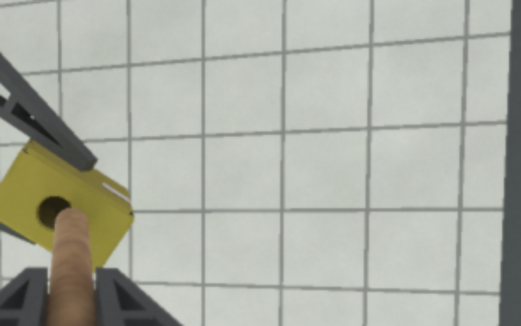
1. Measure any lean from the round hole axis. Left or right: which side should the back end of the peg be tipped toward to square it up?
Left
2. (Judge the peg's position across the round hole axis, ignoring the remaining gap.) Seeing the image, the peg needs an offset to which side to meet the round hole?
The left
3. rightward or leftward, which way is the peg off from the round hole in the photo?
rightward
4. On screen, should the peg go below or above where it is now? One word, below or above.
above
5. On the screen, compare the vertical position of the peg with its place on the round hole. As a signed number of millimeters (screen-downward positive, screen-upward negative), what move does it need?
-2.4 mm
